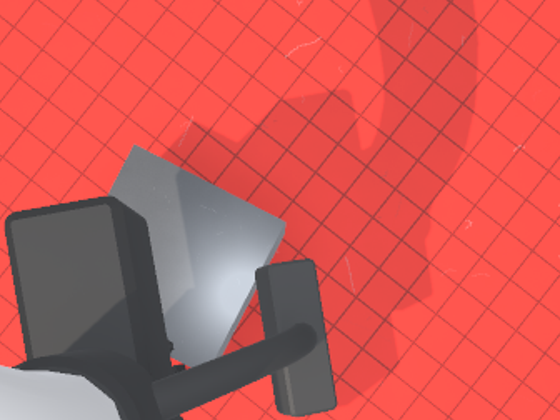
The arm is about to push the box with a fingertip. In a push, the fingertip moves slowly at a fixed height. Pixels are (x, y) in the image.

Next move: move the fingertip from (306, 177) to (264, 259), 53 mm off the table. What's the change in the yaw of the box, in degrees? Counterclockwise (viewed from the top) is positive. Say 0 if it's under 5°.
-21
